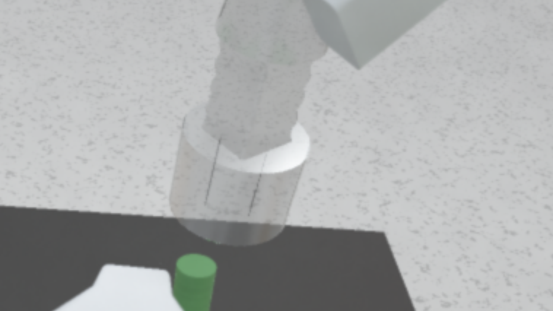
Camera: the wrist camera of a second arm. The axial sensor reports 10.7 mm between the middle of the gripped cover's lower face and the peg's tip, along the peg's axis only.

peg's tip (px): (196, 265)
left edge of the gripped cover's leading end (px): (169, 196)
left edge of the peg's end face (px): (176, 262)
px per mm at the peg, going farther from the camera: 3.9
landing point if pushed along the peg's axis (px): (216, 271)
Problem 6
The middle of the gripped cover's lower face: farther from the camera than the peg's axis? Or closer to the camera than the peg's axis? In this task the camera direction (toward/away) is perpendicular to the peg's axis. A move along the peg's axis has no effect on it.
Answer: closer
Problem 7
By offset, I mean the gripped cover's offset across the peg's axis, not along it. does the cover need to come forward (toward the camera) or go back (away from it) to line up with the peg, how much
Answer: back, 0.8 mm
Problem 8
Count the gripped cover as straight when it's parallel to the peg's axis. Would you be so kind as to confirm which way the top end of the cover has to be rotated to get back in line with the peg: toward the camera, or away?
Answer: Away
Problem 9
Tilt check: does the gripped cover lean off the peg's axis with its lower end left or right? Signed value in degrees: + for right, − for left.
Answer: -4
